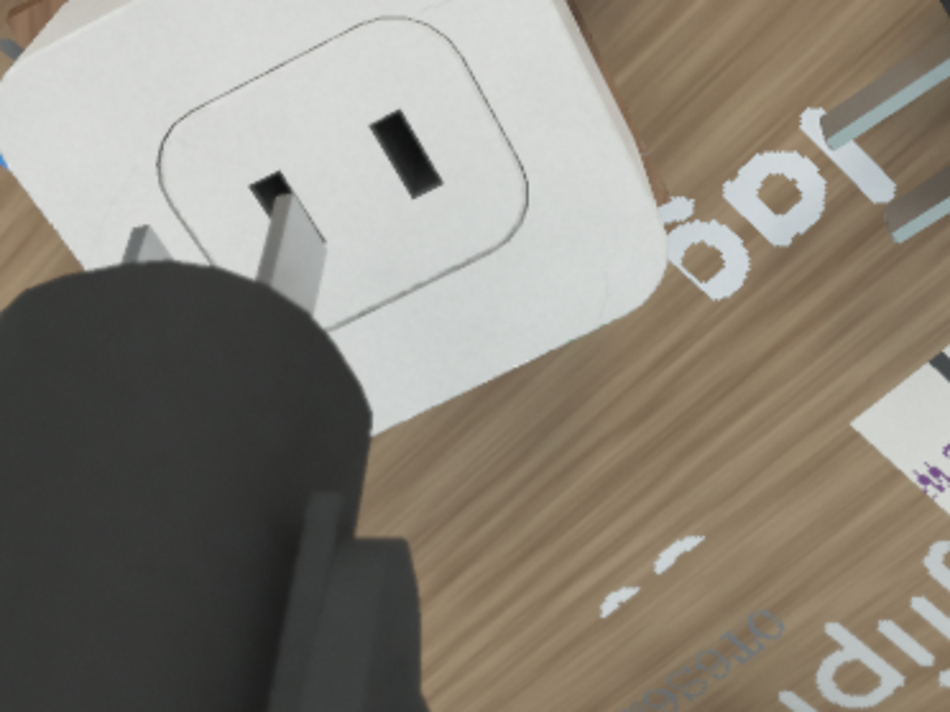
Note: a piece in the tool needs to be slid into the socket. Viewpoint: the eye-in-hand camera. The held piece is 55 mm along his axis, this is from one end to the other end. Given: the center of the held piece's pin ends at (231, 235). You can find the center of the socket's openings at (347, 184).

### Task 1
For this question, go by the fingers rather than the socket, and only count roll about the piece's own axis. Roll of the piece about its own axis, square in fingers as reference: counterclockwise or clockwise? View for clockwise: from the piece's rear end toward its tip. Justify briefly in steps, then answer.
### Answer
Across its tip, its midline runs from (153, 252) to (311, 218)
Square in the fingers, that would run from (144, 235) to (318, 235)
So it's rolled about 15° counterclockwise
So: Counterclockwise
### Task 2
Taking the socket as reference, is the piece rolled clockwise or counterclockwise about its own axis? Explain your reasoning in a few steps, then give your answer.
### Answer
Across its tip, its midline runs from (153, 252) to (311, 218)
Matched to the socket, that would run from (161, 261) to (305, 209)
So it's rolled about 9° clockwise
So: Clockwise
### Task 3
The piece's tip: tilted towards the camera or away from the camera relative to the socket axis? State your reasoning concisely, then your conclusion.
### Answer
If it were straight, the piece would be seen about 24° from end-on
It's seen about 45° from end-on
Its rear end leans 45 - 24 = 21° away from the camera, so its tip points towards the camera
So: Towards
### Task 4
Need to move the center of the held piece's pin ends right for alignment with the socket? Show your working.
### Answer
Tip at (231, 235), socket at (347, 184)
Gap along the axis ≈ 18.3 mm
Pushed straight in, it lands at (255, 159)
Its miss has a component of 95.4 px left
Scale that way ≈ 11.2 px/mm
Offset = 95.4 / 11.2 = 8.5 mm
So: Yes
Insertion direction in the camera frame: [-0.13, -0.51, 0.85]
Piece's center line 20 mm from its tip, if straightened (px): (198, 345)
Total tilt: 21°
